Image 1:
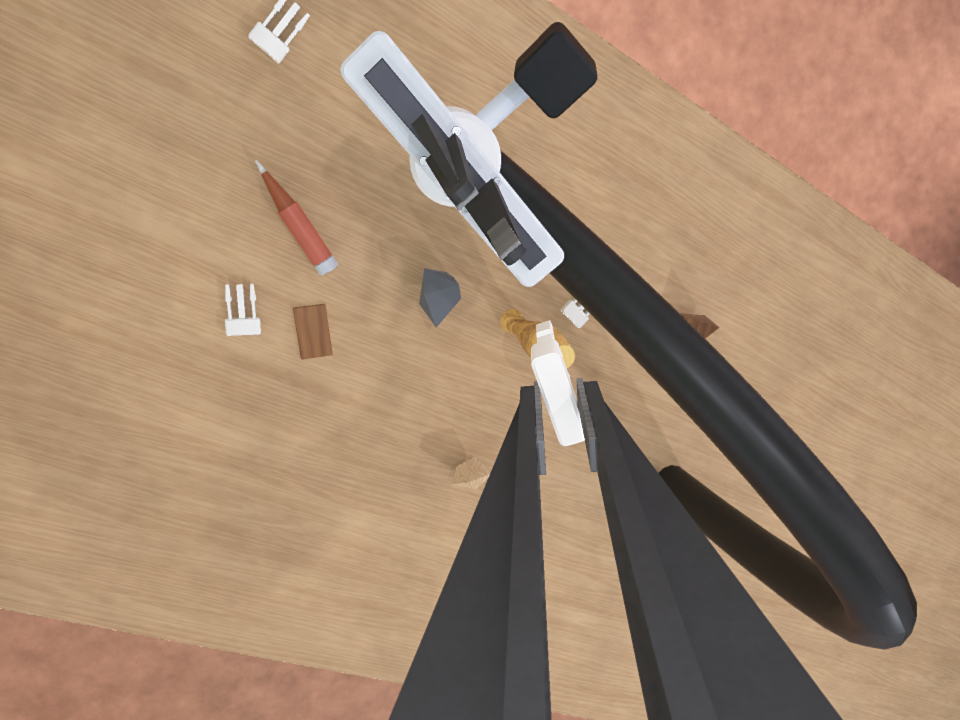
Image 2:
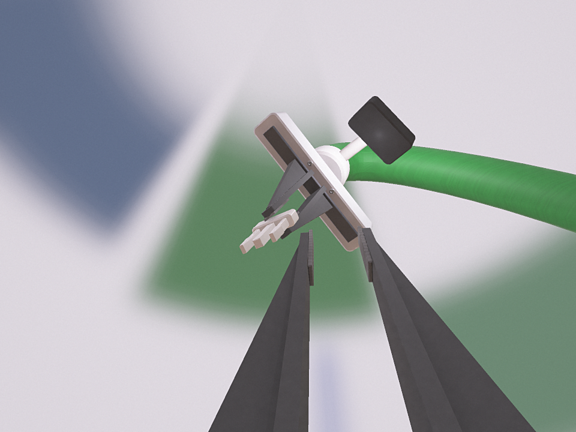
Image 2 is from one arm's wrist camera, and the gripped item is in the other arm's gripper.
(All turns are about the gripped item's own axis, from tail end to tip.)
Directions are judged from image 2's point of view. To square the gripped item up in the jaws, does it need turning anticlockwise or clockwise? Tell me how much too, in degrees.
14° anticlockwise
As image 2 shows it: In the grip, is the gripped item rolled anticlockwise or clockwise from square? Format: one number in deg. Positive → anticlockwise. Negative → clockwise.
-14
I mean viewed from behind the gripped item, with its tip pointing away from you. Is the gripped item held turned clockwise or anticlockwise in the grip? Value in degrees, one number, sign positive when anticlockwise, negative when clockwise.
+14
